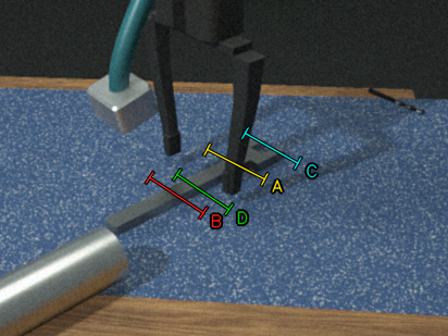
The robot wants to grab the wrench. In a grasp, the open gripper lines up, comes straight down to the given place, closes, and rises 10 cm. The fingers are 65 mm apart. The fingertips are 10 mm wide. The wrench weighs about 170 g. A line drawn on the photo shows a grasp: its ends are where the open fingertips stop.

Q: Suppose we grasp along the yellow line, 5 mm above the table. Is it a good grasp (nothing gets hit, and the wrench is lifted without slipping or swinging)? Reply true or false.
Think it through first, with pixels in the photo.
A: Open fingertips: (207, 149) and (264, 179)
Way in: clear.
The fingers overlap it by 3 mm from their tips.
Width at the pads: 13 mm
Once gripped, the pads press on it head-on.
Weight: about 170 g
Center of mass: (204, 180), 34 mm horizontally from the middle of where it's gripped
The pads can hold that.
Answer: true
